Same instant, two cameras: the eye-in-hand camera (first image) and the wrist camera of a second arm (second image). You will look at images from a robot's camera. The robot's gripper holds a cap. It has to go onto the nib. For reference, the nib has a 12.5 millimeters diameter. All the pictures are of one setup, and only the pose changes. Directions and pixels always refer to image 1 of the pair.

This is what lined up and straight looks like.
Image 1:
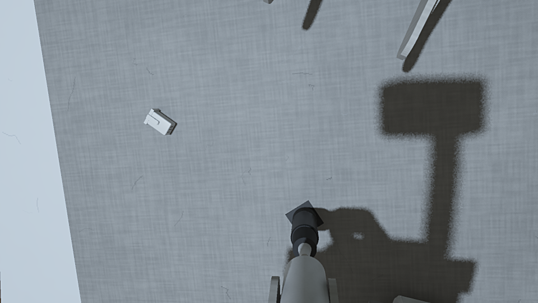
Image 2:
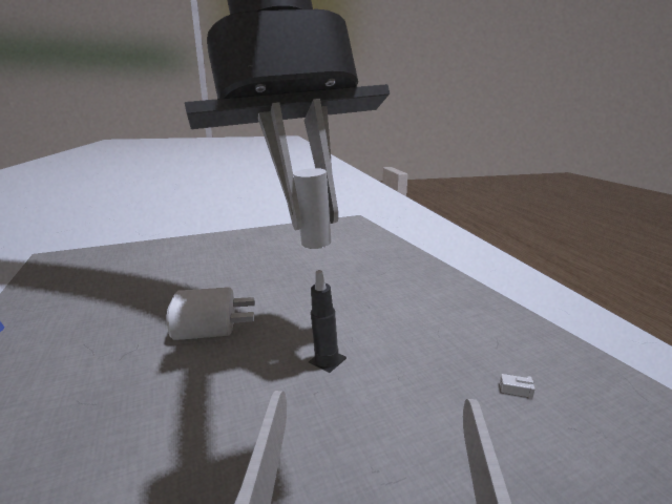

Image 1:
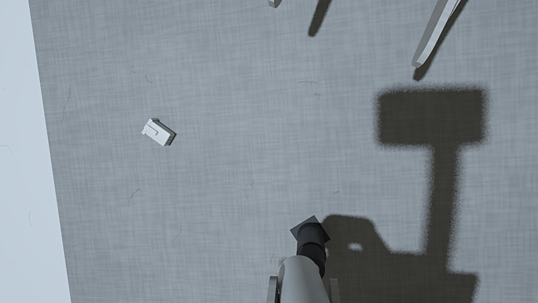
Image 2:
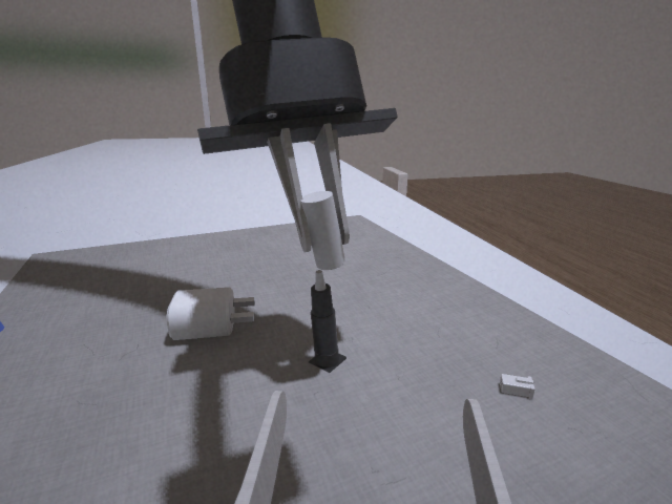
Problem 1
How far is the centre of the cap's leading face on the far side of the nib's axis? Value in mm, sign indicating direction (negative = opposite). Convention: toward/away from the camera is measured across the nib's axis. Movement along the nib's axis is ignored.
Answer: -5

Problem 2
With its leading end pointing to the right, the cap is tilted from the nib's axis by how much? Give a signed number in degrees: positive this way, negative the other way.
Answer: -7

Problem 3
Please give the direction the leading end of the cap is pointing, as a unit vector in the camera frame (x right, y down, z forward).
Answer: [-0.02, -0.08, 1.00]

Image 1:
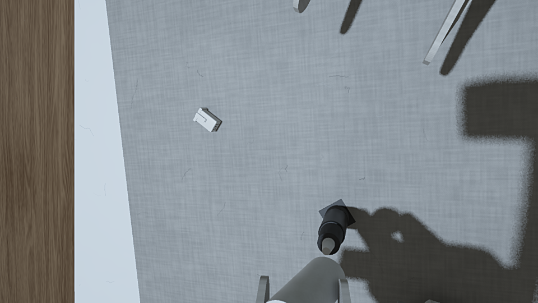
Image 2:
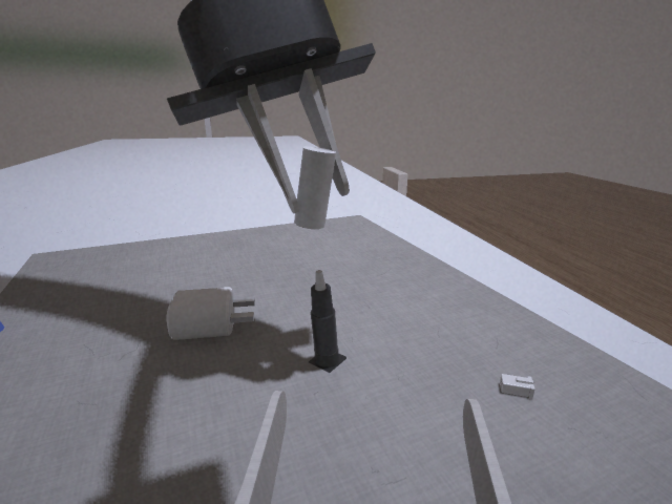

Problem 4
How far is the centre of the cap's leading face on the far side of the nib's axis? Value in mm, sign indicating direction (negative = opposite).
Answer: -1

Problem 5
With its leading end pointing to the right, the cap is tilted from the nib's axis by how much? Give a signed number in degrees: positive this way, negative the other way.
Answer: 13

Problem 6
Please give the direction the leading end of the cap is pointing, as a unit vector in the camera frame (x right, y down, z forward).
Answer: [0.48, -0.07, 0.88]

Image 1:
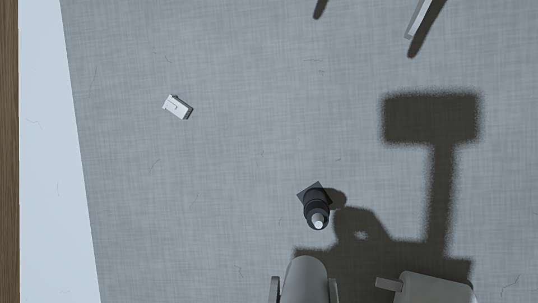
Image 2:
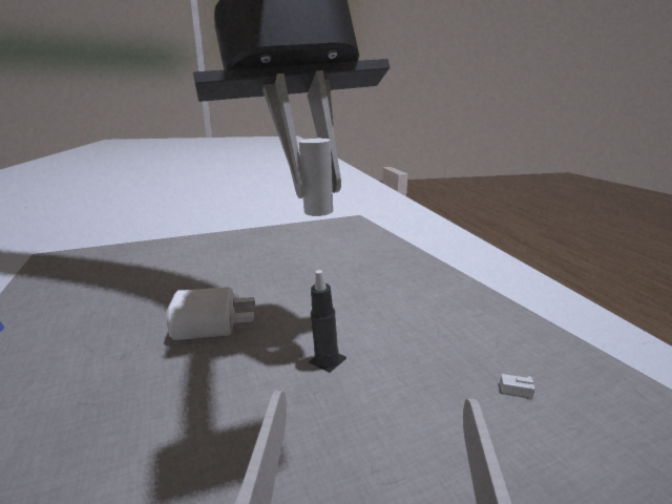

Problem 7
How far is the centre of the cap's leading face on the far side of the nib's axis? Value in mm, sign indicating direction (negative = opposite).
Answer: 11

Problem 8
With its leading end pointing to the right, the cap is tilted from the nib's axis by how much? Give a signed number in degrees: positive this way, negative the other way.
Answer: 2

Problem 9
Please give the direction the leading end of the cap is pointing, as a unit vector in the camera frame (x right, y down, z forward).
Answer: [0.13, -0.08, 0.99]

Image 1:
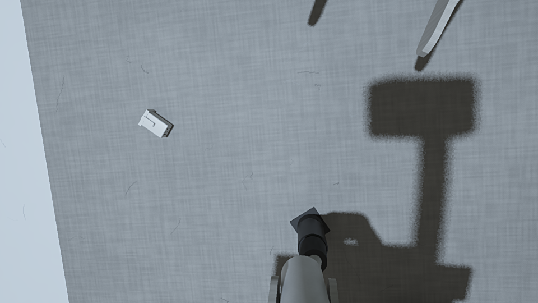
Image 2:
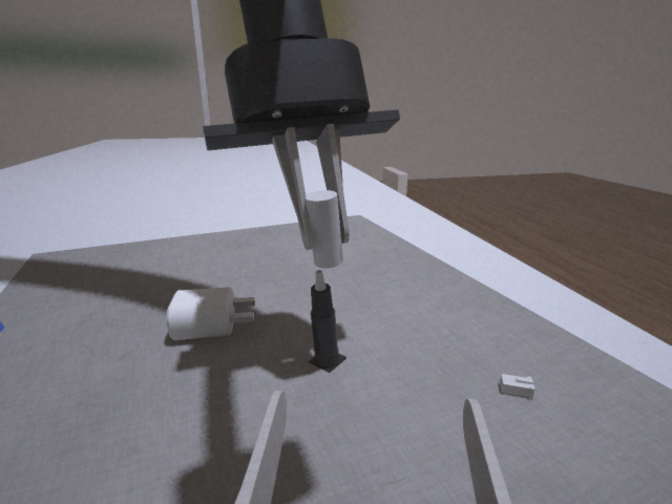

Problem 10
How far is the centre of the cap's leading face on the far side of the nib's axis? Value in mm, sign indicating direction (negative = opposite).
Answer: -1

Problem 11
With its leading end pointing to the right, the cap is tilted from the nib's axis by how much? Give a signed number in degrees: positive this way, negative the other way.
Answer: -2

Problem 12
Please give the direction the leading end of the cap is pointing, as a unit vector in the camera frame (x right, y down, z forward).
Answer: [0.05, -0.07, 1.00]
